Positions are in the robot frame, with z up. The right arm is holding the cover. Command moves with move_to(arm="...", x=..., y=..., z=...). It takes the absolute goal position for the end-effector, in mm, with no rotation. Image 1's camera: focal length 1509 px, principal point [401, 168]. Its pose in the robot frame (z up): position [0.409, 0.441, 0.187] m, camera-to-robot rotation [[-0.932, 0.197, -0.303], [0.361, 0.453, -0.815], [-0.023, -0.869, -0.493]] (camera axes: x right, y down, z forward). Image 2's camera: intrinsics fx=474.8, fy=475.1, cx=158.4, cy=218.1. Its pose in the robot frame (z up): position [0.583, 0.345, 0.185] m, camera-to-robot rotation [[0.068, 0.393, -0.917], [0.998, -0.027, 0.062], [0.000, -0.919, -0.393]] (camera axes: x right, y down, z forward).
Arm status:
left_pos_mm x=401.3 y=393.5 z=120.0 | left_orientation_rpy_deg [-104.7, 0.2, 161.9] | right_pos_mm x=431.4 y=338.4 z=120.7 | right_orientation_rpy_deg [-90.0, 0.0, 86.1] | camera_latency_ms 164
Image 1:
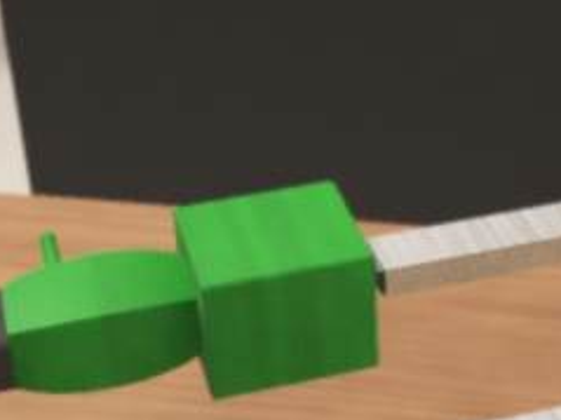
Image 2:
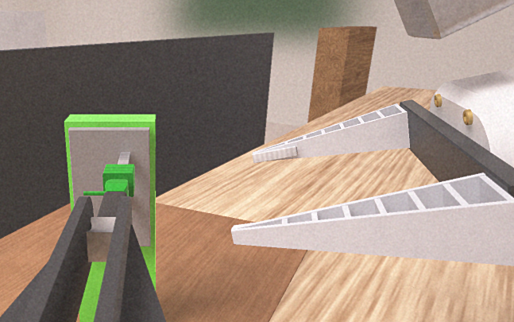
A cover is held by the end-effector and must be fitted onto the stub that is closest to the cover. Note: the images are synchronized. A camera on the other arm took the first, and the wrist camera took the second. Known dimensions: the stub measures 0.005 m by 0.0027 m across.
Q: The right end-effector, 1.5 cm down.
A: move_to(arm="right", x=431.4, y=338.4, z=105.7)
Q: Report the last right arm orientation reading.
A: [-90.0, 0.0, 86.1]
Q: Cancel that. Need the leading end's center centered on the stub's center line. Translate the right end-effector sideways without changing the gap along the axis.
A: move_to(arm="right", x=431.4, y=338.4, z=120.7)
